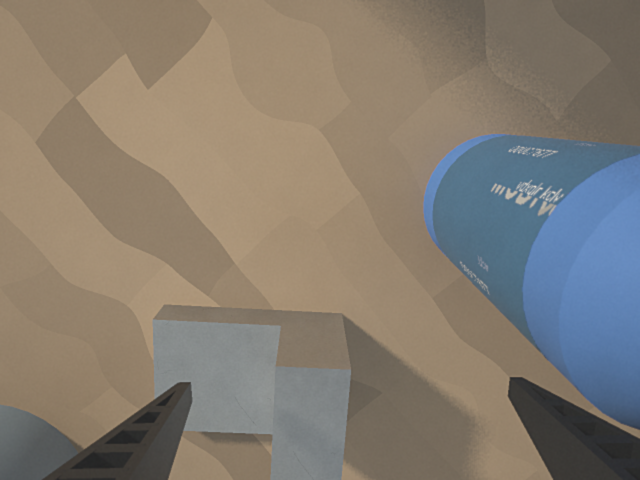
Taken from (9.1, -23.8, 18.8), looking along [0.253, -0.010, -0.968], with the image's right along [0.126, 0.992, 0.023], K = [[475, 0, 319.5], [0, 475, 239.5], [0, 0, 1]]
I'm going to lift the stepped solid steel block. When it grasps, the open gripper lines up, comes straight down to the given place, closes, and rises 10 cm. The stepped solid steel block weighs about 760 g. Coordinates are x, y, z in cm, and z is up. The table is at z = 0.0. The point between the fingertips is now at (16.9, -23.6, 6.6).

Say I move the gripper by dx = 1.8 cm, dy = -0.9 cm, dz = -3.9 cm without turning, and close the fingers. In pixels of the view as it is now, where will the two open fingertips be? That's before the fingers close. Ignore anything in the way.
(202, 378) and (444, 375)

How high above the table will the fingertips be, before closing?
2.7 cm

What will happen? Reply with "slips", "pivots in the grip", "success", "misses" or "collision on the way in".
success

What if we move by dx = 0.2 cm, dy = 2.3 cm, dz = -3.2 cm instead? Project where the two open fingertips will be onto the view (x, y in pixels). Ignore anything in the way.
(279, 336) and (536, 333)

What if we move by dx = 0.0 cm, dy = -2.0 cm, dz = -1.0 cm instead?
(135, 380) and (430, 376)

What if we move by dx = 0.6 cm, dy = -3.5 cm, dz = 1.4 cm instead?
(49, 458) and (398, 451)

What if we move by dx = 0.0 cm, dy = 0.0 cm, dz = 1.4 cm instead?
(179, 421) and (529, 415)

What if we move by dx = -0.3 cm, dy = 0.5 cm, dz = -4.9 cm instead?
(234, 311) and (471, 308)

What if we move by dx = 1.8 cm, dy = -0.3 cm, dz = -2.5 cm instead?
(209, 397) and (471, 393)
